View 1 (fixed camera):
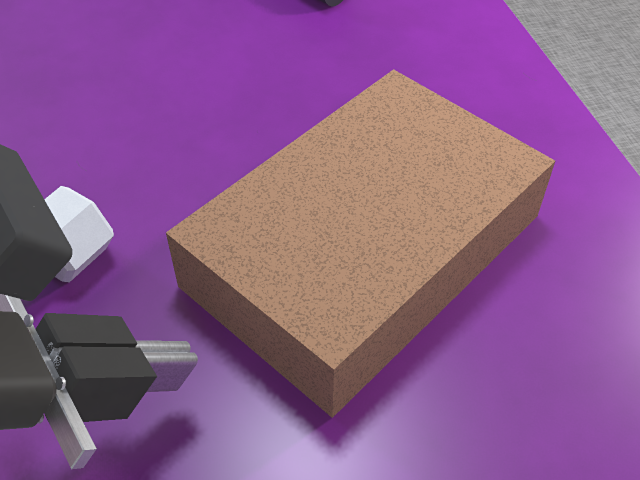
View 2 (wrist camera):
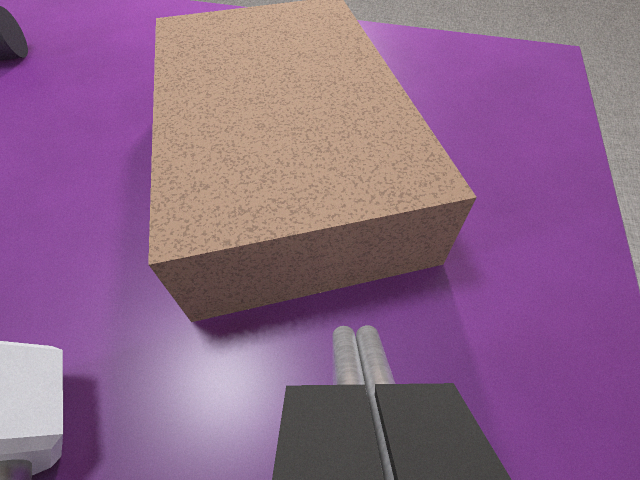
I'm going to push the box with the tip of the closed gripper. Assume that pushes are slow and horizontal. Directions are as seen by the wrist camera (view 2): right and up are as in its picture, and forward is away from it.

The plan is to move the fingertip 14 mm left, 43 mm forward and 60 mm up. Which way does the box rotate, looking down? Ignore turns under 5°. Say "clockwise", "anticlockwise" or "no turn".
no turn

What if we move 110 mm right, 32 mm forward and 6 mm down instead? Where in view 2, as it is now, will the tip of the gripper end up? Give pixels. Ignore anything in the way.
[619, 346]

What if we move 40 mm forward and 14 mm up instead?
[345, 294]

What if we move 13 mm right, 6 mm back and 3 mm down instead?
[399, 374]

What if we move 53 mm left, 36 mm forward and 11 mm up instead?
[217, 301]
